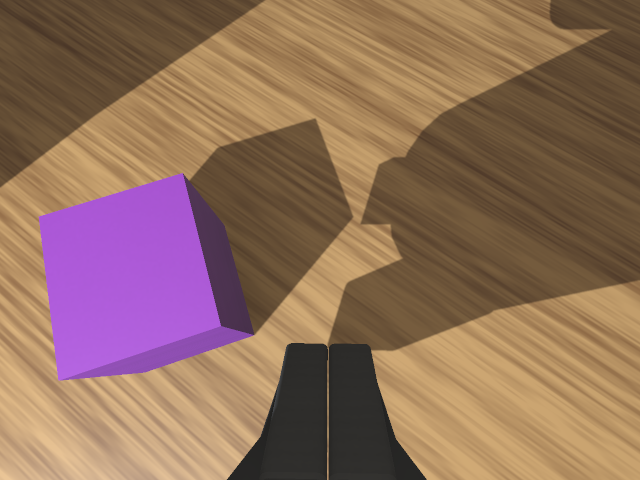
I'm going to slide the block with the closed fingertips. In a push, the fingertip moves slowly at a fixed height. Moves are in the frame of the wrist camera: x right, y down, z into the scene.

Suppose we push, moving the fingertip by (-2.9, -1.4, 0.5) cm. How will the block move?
It slides along with almost no turn.

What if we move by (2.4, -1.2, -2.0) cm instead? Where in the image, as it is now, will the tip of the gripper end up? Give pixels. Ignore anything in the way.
(481, 336)

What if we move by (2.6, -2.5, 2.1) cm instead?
(422, 251)

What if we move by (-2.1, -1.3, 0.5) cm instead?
(233, 303)
